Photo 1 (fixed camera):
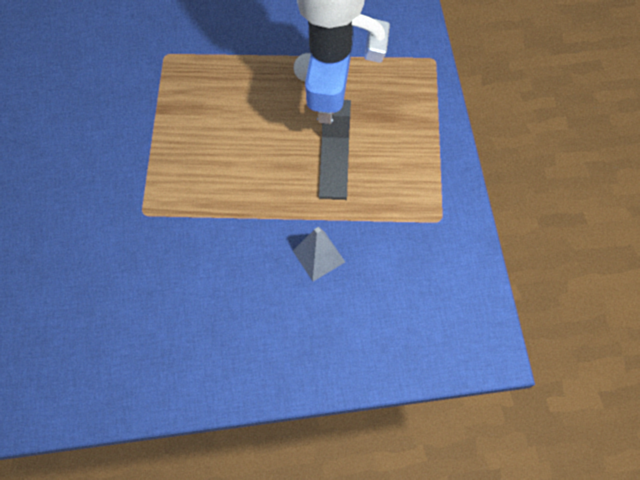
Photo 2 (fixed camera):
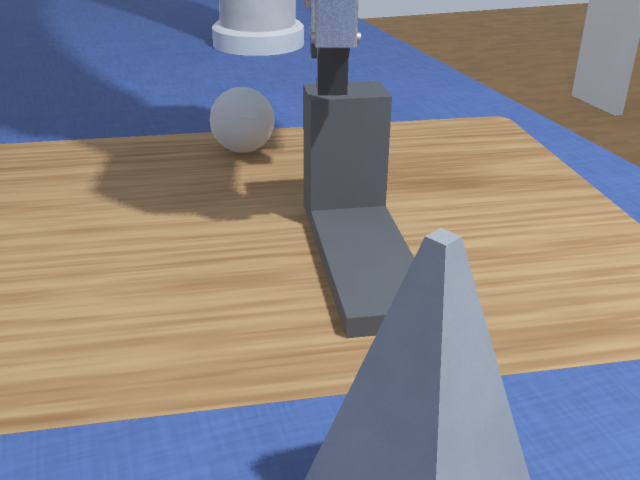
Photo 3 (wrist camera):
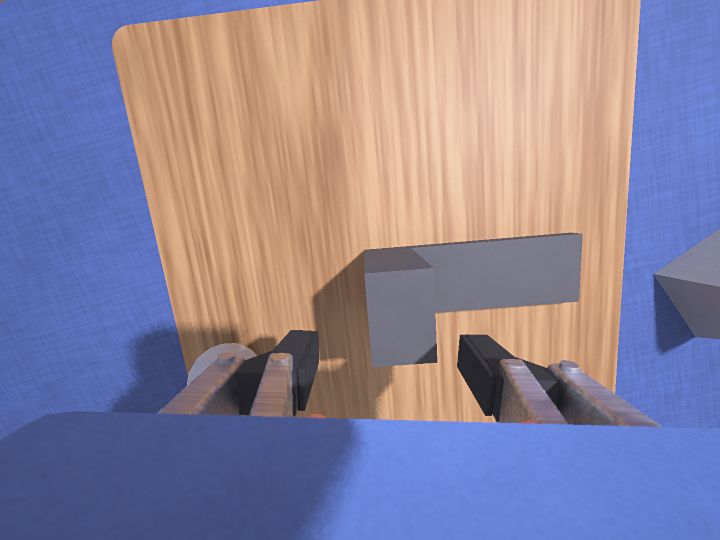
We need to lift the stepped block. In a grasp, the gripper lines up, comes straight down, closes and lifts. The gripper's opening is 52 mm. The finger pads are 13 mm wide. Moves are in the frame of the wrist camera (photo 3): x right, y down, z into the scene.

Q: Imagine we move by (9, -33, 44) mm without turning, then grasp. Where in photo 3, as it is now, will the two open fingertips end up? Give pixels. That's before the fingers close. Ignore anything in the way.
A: (346, 261) and (447, 263)

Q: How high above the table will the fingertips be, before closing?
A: 25 mm

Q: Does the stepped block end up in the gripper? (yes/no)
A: yes
